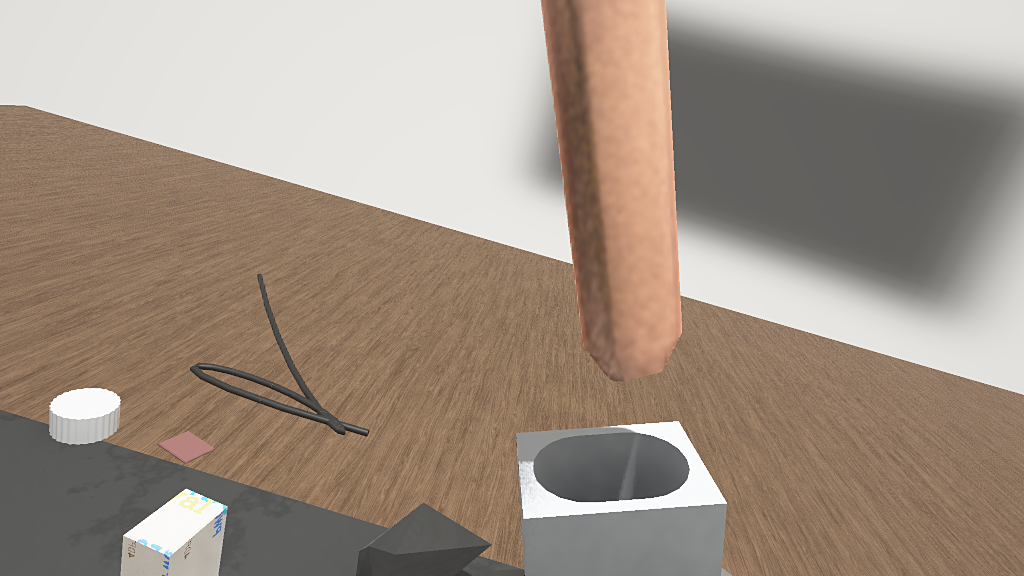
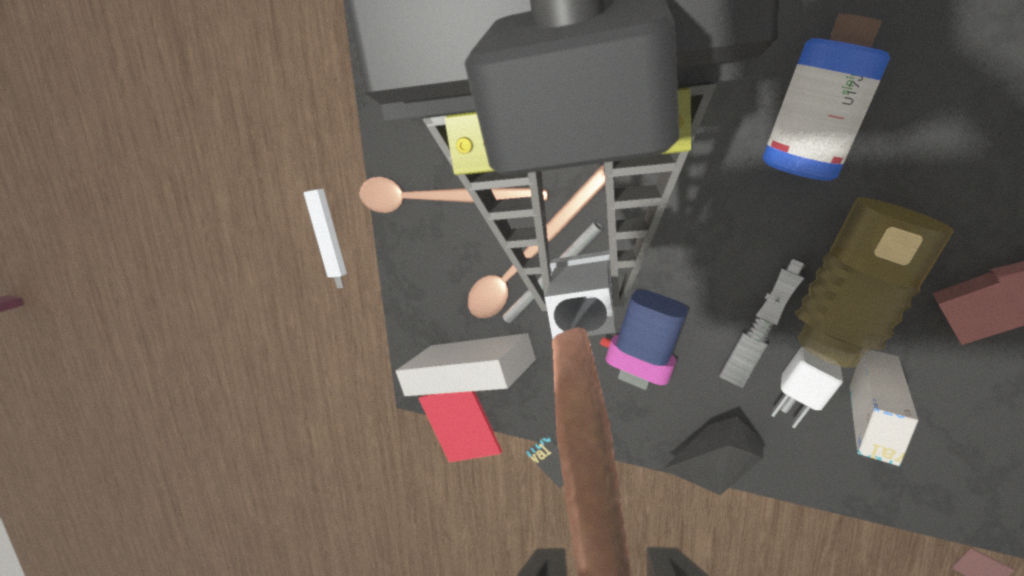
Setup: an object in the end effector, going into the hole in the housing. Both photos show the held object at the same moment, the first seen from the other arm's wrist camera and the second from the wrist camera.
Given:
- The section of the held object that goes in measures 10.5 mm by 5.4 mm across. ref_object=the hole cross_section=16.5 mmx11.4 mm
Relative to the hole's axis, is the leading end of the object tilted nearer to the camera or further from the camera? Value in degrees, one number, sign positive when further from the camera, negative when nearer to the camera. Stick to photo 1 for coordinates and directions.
+4
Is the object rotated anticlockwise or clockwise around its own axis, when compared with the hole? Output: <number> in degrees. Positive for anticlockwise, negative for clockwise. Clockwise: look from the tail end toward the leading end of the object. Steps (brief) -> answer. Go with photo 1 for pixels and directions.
Across its leading end, its midline runs from (607, 377) to (662, 363)
Matched to the hole, that would run from (605, 374) to (664, 365)
So it's rolled about 9° anticlockwise
=> +9
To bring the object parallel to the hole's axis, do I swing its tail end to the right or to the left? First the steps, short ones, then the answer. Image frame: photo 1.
Leading end at (635, 370)
30 mm back along its center line: (609, 69)
If it were straight, that would be at (640, 66)
The difference has a component of 31.2 px to the left
At about 11.66 px/mm, that's 31.2 / 11.66 = 2.7 mm
Its tail end leans asin(2.7 / 30) = 5° that way, so its leading end points to the right
=> right
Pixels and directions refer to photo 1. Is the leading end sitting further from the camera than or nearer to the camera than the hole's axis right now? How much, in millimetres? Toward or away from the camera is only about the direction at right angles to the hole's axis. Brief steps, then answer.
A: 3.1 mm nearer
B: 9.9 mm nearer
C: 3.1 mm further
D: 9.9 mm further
Photo 1: leading end at (635, 370), hole at (610, 464)
Photo 2: leading end at (569, 335), hole at (580, 314)
Let g be the gap along the axis, d the offset away from photo 1's camera, and s the offset to the right in photo 1
s ≈ 2.5 mm
In photo 1 it looks 9.7 mm out along the axis: 0.81 g + 0.59 d - 0.01 s = 9.7
In photo 2 it looks 6.2 mm out along the axis: 0.33 g + 0.94 d + 0.02 s = 6.2
Solving: g = 9.7 mm, d = 3.1 mm
=> C
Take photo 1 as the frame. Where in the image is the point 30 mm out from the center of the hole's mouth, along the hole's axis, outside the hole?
(610, 182)
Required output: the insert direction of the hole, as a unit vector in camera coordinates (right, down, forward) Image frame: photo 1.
[0.05, 0.94, 0.32]
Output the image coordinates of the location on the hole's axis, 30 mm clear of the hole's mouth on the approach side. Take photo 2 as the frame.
(576, 352)
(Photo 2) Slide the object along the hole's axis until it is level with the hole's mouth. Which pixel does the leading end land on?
(571, 323)
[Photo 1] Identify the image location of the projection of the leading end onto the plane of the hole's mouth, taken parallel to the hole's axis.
(633, 448)
